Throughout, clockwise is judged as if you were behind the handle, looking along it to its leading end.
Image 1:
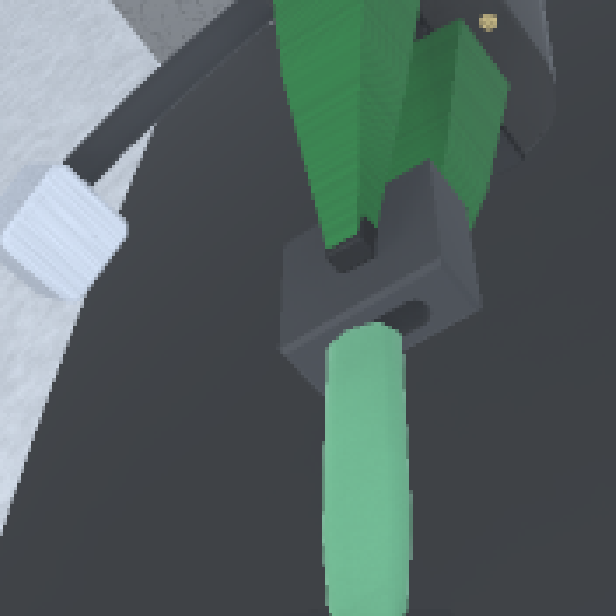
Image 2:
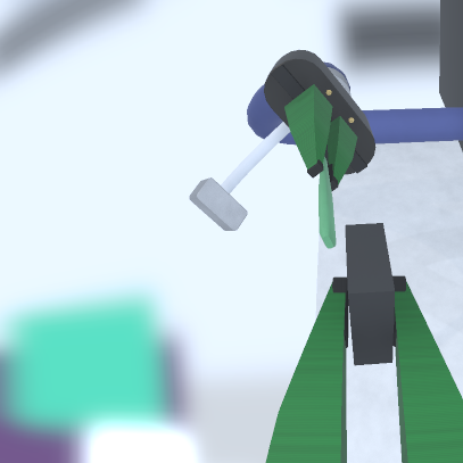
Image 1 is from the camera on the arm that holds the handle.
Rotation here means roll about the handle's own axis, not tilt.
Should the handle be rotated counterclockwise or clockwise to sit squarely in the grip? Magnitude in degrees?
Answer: clockwise, 17.3 degrees

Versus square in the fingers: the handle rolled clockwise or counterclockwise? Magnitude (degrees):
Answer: counterclockwise, 17.3 degrees

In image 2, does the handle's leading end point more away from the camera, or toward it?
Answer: toward
